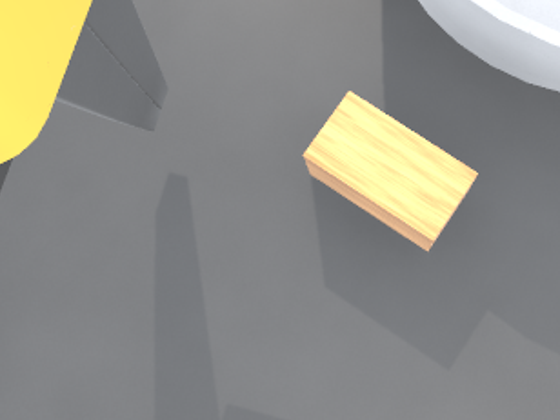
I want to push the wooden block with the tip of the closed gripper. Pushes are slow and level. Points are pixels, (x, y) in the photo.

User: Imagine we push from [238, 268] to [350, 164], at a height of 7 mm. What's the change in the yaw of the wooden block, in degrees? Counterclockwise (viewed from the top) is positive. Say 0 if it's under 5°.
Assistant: -35
